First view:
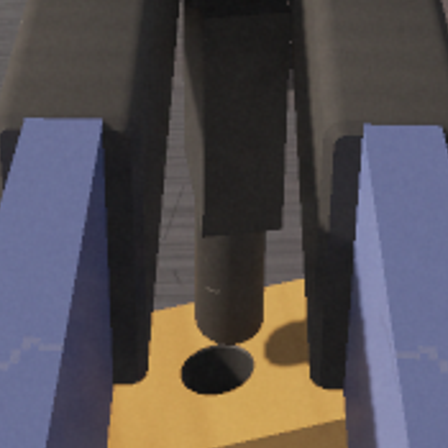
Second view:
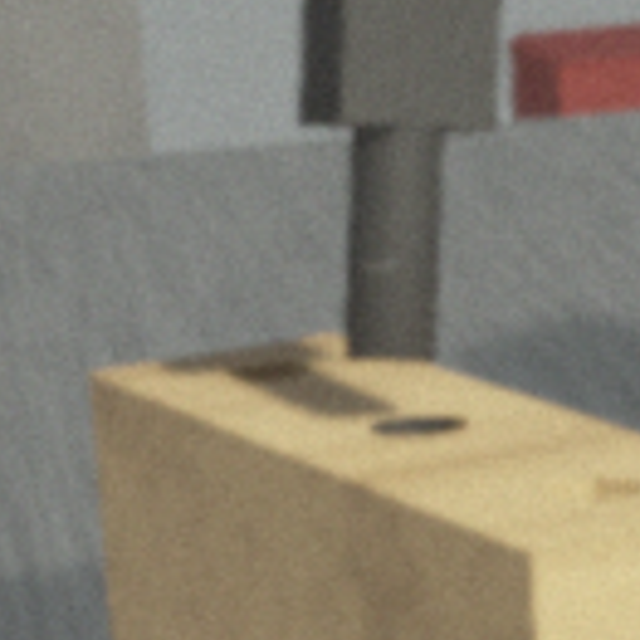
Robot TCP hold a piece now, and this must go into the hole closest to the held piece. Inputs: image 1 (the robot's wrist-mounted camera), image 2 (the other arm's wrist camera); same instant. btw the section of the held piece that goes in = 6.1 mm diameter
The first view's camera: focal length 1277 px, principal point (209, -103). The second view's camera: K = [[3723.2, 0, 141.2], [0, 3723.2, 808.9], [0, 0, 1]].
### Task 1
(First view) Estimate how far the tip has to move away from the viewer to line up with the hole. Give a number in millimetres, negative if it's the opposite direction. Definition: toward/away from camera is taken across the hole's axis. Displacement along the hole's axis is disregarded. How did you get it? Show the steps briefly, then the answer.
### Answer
The first view: tip at (229, 320), hole at (217, 368)
The second view: tip at (389, 362), hole at (418, 425)
Let g be the gap along the axis, d the offset away from the first view's camera, and s the offset to the right in the first view
s ≈ 1.8 mm
In the first view it looks 3.8 mm out along the axis: 0.78 g + 0.63 d - 0.01 s = 3.8
In the second view it looks -1.6 mm across the axis (right is positive): -0.91 d - 0.42 s = -1.6
Solving: g = 4.1 mm, d = 0.9 mm
Final answer: -0.9
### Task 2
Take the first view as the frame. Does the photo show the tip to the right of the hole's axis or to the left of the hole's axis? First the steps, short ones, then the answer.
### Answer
Tip at (229, 320), hole at (217, 368)
Gap along the axis ≈ 4.1 mm
Pushed straight in, it lands at (236, 357)
Its miss has a component of 20.4 px to the right
Scale that way ≈ 11.19 px/mm
Offset = 20.4 / 11.19 = 1.8 mm
Final answer: Right
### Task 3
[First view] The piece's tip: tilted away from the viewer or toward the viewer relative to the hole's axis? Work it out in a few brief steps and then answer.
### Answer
If it were straight, the piece would be seen about 53° from end-on
It's seen about 44° from end-on
Its rear end leans 53 - 44 = 9° toward the viewer, so its tip points away from the viewer
Final answer: Away
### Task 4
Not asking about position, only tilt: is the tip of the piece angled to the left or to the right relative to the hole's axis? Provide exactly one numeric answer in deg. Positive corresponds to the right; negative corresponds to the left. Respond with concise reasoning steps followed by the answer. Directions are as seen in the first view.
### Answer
Tip at (229, 320)
30 mm back along its center line: (233, 38)
If it were straight, that would be at (173, 14)
The difference has a component of 53.3 px to the right
At about 12.54 px/mm, that's 53.3 / 12.54 = 4.3 mm
Its rear end leans asin(4.3 / 30) = 8° that way, so its tip points to the left
Final answer: -8
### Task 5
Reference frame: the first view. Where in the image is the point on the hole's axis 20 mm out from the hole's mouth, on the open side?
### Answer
(180, 174)
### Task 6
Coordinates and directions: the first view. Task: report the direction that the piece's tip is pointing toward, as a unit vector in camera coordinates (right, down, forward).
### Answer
[0.00, 0.89, 0.46]
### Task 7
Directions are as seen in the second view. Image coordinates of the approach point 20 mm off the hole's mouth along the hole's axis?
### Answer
(401, 120)
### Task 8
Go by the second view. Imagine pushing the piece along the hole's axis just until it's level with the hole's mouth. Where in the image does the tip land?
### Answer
(393, 423)
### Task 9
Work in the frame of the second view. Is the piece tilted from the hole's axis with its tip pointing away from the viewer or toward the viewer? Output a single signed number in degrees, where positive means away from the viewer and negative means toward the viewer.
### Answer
-11
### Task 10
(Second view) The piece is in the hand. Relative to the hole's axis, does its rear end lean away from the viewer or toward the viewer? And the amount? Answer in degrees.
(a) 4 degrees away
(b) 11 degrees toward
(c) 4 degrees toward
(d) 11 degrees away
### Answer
d
